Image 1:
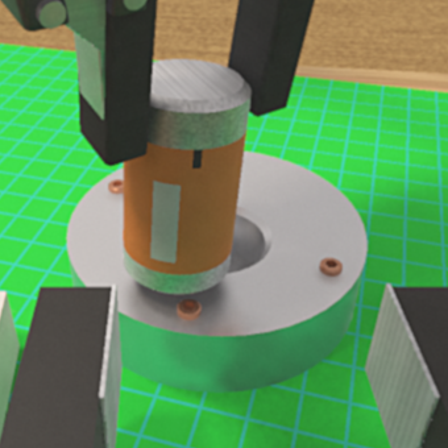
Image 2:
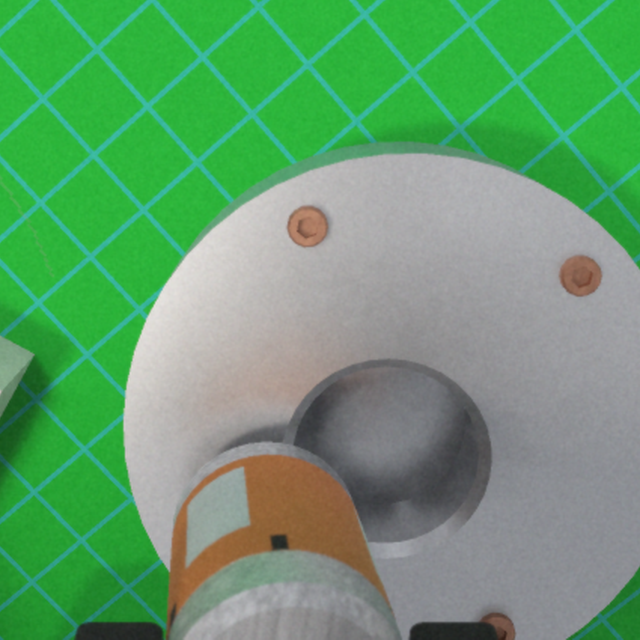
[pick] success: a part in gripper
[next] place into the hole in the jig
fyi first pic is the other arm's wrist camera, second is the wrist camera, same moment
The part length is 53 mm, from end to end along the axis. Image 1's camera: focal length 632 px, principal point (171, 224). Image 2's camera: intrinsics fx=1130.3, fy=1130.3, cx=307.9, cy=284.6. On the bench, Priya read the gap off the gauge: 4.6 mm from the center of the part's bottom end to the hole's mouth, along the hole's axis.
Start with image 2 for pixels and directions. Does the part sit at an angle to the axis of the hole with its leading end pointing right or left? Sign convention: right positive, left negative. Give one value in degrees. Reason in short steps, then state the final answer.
Leading end at (264, 525)
30 mm back along its center line: (277, 614)
If it were straight, that would be at (255, 619)
The difference has a component of 21.5 px right
At about 7.57 px/mm, that's 21.5 / 7.57 = 2.8 mm
Its rear end leans asin(2.8 / 30) = 5° that way, so its leading end points left
So: -5
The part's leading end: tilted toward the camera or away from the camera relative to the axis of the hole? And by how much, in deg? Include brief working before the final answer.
Leading end at (264, 525)
30 mm back along its center line: (277, 614)
If it were straight, that would be at (255, 619)
The difference has a component of 3.9 px toward the camera
At about 6.96 px/mm, that's 3.9 / 6.96 = 0.6 mm
Its rear end leans asin(0.6 / 30) = 1° that way, so its leading end points away from the camera
So: Away, 1 degree
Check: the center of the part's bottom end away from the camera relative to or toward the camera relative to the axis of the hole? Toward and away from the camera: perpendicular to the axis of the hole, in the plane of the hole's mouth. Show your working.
Image 2: leading end at (264, 525), hole at (386, 460)
Image 1: leading end at (175, 264), hole at (215, 235)
Let g be the gap along the axis, d the offset away from image 2's camera, and s the offset to the right in image 2
s ≈ -19.8 mm
In image 2 it looks 6.5 mm out along the axis: 0.36 g + 0.92 d + 0.14 s = 6.5
In image 1 it looks -8.2 mm out along the axis: 0.78 g - 0.49 d + 0.39 s = -8.2
Solving: g = 4.6 mm, d = 8.3 mm
So: Away
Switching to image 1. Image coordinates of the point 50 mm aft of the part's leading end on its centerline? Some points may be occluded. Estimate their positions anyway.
(187, 90)
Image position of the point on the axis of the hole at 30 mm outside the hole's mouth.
(217, 149)
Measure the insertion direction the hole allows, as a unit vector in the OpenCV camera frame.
[0.02, 0.79, 0.61]
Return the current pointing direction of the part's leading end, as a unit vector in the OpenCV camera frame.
[-0.05, 0.83, 0.56]
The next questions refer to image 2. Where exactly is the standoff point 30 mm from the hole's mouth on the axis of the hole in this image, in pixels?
(401, 540)
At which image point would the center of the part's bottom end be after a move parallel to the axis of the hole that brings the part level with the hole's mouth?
(265, 513)
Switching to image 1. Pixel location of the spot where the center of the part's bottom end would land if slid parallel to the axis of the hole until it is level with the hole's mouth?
(176, 277)
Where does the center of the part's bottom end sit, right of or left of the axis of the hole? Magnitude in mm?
Left, 11.1 mm
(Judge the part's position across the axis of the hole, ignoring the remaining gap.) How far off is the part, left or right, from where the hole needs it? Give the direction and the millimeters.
11.1 mm left
